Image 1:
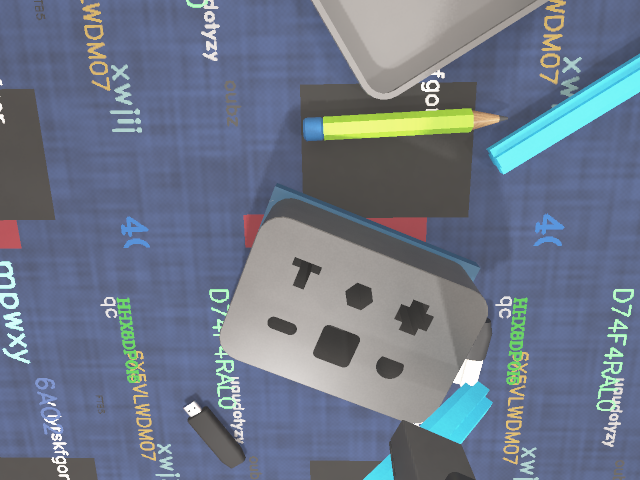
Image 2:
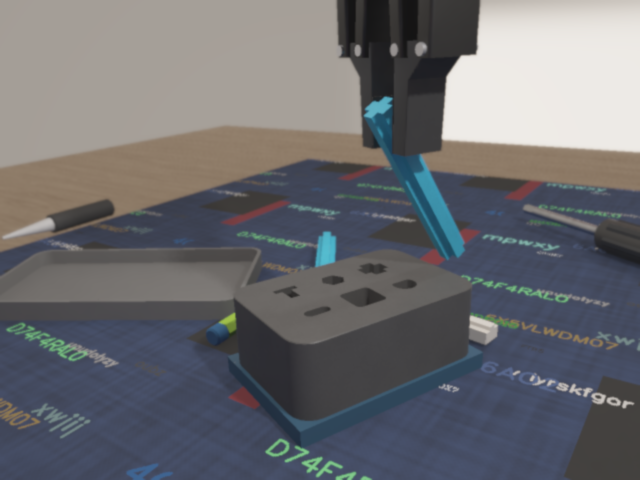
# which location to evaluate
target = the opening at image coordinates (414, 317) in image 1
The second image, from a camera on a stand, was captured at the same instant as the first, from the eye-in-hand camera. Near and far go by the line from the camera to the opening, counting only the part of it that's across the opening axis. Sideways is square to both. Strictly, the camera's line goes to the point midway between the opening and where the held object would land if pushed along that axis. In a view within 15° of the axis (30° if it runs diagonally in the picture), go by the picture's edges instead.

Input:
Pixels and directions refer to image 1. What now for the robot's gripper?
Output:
Swing the held cross-shaped peg's back end 25 degrees to the right and 23 degrees away from the viewer, pivoting on its tip. Twist it 3 degrees anticlockwise, as seen from its back end. Shift the held cross-shaped peg 11.6 mm to the left and 38.3 mm toward the viewer. Then slide it straight in.
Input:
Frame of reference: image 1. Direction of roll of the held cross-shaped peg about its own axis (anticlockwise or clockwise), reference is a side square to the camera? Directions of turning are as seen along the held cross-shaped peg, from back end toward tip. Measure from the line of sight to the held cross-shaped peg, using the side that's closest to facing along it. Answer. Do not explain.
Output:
anticlockwise
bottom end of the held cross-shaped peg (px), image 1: (475, 397)
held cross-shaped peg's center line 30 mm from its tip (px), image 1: (450, 424)
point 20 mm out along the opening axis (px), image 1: (421, 341)
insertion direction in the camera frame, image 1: [0.03, -0.27, 0.96]
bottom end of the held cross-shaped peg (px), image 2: (452, 249)
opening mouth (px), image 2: (372, 268)
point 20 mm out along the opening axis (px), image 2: (372, 230)
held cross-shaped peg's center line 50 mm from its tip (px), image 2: (414, 176)
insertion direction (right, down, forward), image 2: [0.04, 0.94, 0.33]
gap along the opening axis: 7.6 mm
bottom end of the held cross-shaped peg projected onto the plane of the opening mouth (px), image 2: (451, 264)
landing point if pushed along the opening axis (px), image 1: (471, 386)
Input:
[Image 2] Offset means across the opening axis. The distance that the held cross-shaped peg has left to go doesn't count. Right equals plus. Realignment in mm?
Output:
-39.0 mm
